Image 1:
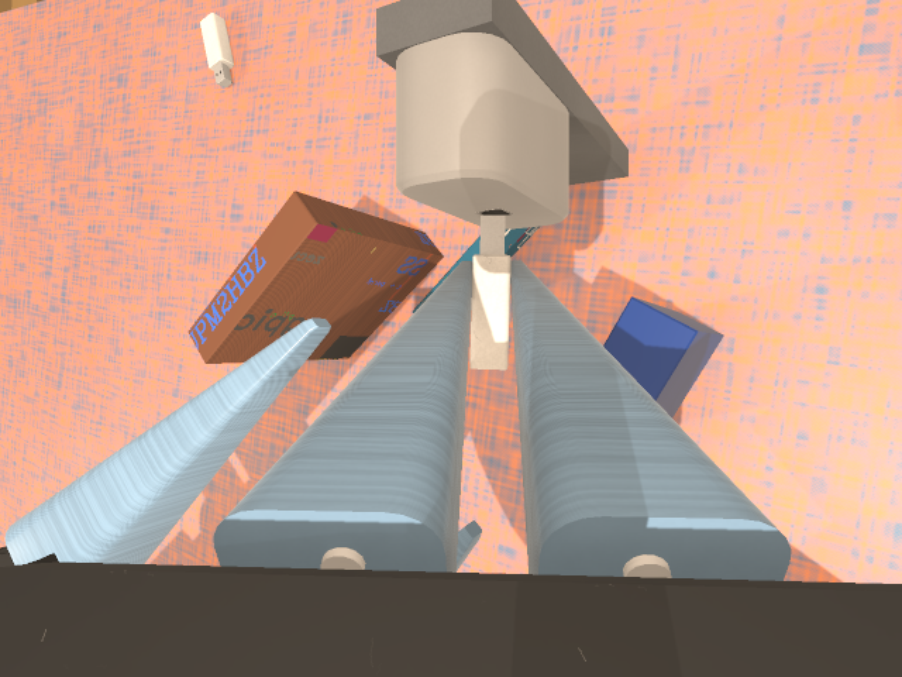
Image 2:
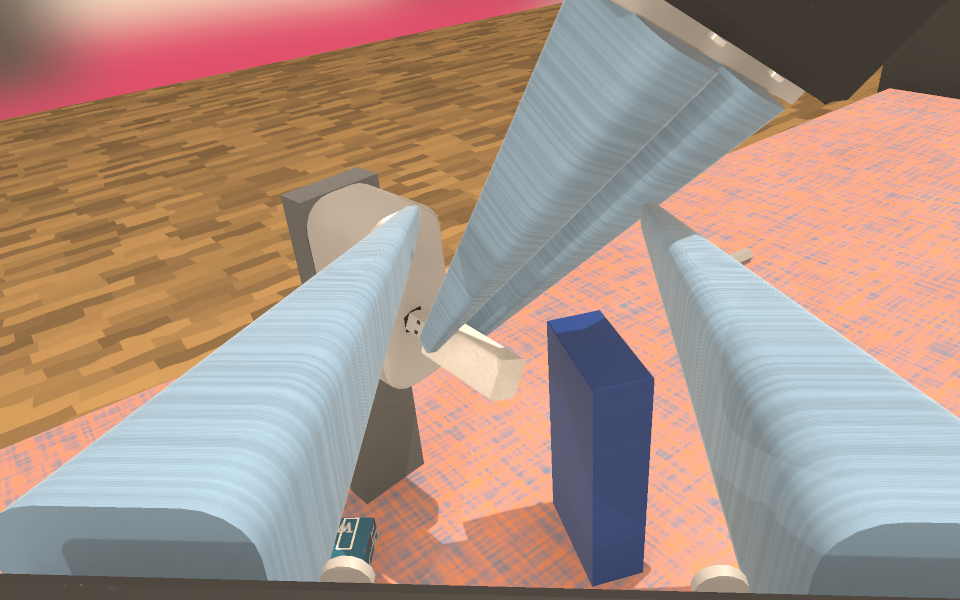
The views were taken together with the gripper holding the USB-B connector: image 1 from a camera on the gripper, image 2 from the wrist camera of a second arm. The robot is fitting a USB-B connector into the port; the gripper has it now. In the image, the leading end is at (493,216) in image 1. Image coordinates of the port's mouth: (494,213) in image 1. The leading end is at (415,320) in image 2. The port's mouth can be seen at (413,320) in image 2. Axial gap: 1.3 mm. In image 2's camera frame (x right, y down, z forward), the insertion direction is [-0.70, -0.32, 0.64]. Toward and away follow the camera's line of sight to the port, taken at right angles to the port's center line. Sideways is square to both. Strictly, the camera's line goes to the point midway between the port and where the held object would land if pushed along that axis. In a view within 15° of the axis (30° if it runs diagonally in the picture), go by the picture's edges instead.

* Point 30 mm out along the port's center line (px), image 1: (494,311)
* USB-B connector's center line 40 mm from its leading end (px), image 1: (489,348)
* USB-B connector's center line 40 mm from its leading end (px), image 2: (494,371)
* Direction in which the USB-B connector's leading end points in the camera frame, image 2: [-0.66, -0.37, 0.65]
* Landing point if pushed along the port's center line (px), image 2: (412,319)
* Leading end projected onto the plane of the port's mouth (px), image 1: (493,212)

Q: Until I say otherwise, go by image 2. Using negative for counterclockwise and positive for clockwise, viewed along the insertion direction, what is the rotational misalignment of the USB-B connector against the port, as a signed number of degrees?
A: +25.3°

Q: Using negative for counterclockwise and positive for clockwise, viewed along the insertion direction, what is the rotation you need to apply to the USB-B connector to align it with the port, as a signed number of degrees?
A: -25.3°

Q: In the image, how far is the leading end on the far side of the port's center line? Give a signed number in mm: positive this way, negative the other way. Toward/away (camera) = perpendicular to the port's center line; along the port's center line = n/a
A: -0.5

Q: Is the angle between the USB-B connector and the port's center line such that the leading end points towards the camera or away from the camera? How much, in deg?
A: Away, 0.5°

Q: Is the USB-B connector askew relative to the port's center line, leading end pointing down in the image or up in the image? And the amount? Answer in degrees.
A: Up, 3.5°

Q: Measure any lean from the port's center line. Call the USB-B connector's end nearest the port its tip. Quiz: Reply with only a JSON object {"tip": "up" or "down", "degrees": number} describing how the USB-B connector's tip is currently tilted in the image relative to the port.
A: {"tip": "up", "degrees": 3.5}

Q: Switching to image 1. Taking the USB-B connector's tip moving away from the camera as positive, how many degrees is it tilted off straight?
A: -3.0°

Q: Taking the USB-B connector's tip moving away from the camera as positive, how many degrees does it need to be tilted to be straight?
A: 3.0°
